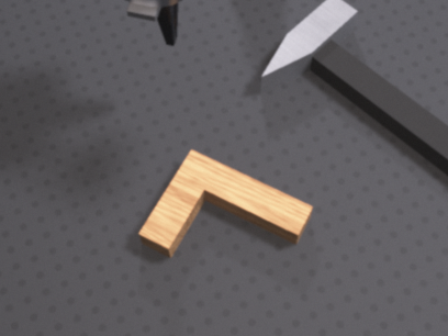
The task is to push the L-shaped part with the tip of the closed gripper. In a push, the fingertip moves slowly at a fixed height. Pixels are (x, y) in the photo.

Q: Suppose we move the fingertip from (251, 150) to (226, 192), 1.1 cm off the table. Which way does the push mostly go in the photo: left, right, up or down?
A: down

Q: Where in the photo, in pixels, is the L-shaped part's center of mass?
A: (219, 203)

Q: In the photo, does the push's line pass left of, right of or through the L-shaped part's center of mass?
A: Through it

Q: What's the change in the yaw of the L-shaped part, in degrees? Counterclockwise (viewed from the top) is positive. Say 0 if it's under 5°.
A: 0
